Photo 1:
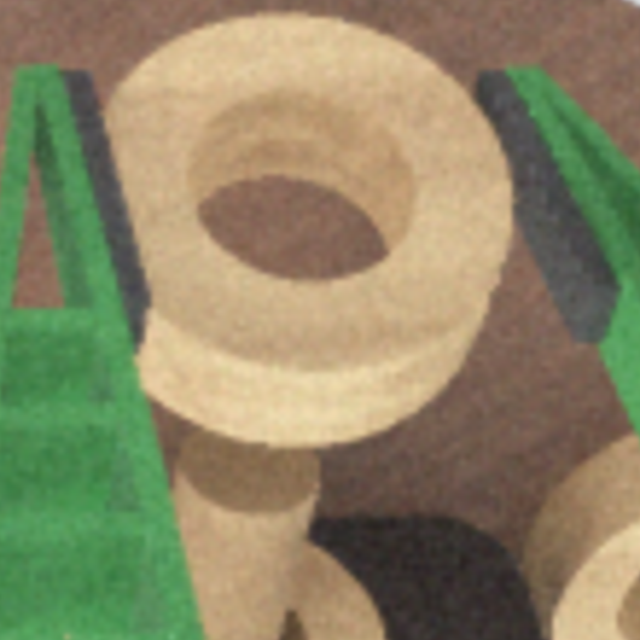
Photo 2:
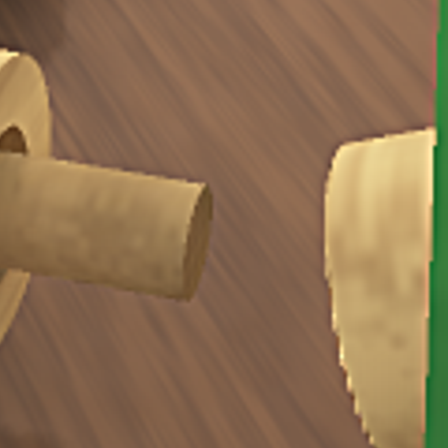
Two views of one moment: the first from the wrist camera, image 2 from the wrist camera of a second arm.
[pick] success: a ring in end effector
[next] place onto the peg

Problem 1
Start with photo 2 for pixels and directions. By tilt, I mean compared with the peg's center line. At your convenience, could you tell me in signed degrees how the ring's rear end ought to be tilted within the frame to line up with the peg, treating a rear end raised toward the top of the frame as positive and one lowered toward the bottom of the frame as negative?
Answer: -18°
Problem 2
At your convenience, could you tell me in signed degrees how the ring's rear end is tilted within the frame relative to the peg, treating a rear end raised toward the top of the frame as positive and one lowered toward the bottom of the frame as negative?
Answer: +18°
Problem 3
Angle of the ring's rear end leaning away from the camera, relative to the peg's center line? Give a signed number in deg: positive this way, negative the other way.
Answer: -8
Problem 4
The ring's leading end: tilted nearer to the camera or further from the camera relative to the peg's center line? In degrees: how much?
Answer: further, 8°
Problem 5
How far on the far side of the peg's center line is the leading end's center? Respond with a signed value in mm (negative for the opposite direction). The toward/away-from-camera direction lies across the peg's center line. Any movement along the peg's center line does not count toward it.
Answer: 1.6
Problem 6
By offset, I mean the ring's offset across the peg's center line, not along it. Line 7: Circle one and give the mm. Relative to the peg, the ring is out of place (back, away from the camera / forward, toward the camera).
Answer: Back, away from the camera, 1.6 mm
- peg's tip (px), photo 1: (250, 464)
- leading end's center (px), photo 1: (283, 266)
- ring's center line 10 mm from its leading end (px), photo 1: (302, 183)
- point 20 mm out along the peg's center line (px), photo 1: (296, 247)
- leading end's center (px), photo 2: (370, 303)
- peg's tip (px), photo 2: (197, 243)
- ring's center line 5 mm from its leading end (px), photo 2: (425, 294)
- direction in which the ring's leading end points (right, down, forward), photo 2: [-0.94, 0.15, 0.31]
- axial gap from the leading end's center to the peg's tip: 16.1 mm
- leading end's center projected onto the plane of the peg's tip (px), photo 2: (196, 271)
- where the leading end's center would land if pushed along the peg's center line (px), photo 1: (248, 437)
